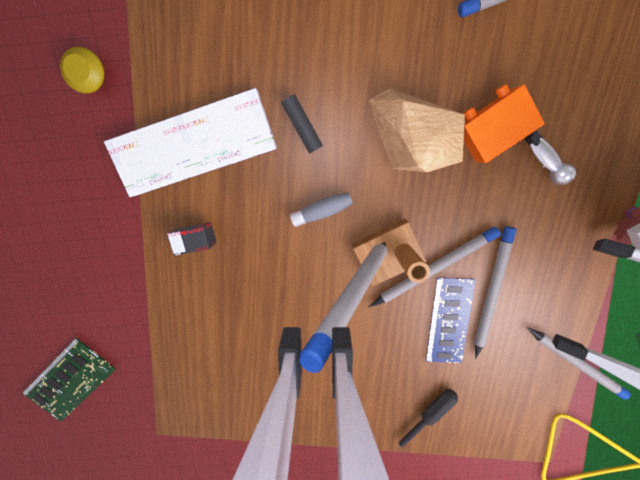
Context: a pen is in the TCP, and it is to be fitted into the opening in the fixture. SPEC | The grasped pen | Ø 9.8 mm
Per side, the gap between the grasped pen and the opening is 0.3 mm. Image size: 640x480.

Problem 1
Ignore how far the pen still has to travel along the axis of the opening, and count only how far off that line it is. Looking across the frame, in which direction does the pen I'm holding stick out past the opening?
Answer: To the left.

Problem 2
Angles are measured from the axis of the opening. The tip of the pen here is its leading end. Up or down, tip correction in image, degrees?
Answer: Down 4.6°

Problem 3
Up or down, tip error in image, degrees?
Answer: Up 4.6°

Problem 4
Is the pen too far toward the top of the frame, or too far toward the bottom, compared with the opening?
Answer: Too far toward the top

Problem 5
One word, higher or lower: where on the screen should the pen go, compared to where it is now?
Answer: lower

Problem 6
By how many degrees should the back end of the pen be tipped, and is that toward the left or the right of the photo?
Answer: 21.0°, toward the right.

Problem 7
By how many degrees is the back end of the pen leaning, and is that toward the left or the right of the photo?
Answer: 21.0°, toward the left.
